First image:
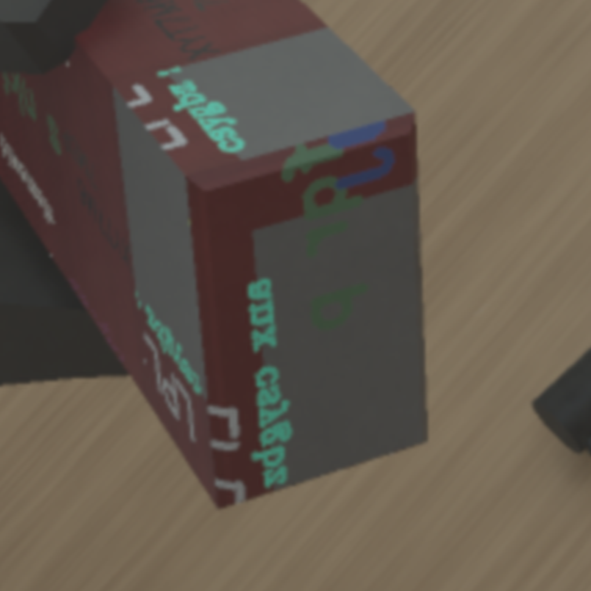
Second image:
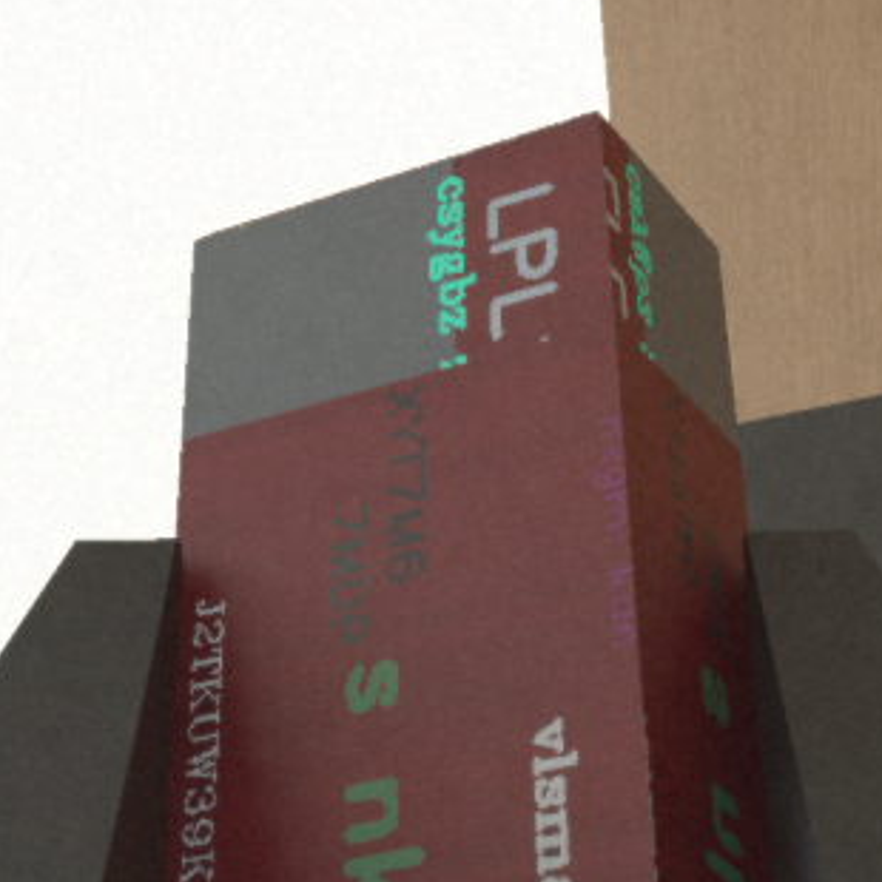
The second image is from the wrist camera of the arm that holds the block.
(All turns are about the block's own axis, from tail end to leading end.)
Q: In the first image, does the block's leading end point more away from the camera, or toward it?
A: Toward

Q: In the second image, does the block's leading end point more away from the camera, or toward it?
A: Away

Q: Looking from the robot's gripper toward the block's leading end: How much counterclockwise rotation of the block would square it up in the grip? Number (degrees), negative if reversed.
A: -27

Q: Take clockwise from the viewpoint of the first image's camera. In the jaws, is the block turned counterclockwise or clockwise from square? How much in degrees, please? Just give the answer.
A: 27 deg clockwise
